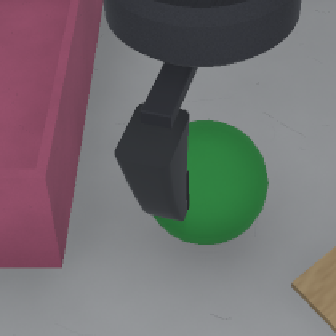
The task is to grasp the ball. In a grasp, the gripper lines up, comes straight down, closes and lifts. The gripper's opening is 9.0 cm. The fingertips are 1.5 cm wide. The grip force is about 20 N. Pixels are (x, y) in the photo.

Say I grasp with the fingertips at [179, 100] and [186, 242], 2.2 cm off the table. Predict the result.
It's held firmly, and lifts cleanly.
